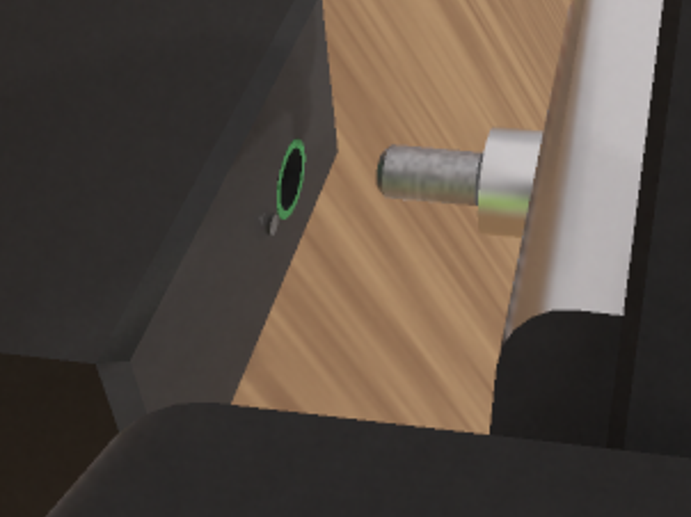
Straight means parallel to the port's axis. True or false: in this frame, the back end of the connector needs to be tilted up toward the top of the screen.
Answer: False
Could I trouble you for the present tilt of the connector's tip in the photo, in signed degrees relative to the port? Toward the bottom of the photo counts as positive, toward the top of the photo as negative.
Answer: +1.9°
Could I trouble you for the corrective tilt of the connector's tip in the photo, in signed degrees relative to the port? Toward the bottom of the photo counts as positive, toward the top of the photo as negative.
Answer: -1.9°
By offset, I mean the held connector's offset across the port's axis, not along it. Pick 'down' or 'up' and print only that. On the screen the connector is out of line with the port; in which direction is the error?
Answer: up
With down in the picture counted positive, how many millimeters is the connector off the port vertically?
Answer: -1.9 mm
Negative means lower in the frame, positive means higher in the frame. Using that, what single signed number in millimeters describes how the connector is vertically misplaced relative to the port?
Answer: +1.9 mm
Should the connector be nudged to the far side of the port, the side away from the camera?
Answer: No
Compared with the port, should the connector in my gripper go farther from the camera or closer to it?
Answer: It should go closer to the camera.
